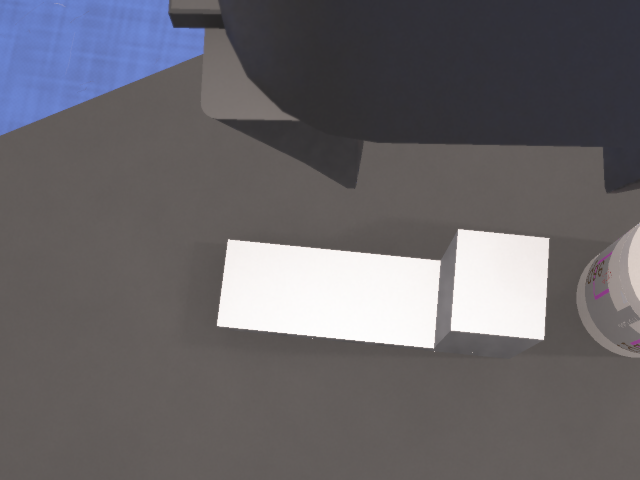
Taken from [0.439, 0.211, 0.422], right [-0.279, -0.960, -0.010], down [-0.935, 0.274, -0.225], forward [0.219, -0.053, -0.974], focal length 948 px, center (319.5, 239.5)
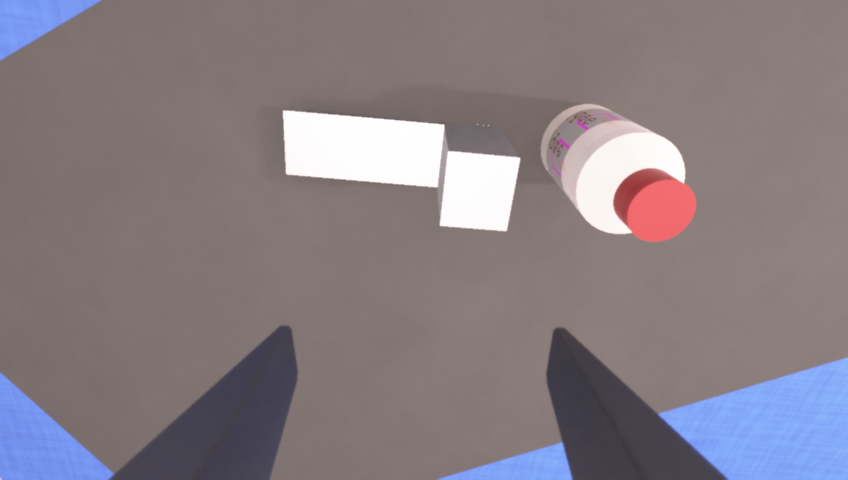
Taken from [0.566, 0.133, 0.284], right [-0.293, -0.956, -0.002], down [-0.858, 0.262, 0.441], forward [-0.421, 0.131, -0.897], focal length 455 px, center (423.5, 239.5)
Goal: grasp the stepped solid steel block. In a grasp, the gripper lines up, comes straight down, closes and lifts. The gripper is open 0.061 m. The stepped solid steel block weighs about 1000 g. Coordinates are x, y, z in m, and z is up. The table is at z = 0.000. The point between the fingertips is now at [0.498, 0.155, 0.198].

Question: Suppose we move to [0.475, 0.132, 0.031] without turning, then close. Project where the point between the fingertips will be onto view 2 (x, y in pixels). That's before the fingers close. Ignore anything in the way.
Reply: [472, 181]

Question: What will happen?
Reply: It's held firmly, and lifts cleanly.

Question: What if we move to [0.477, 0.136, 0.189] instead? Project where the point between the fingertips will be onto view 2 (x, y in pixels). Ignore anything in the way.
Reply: [510, 370]

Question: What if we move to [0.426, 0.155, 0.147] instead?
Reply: [474, 402]
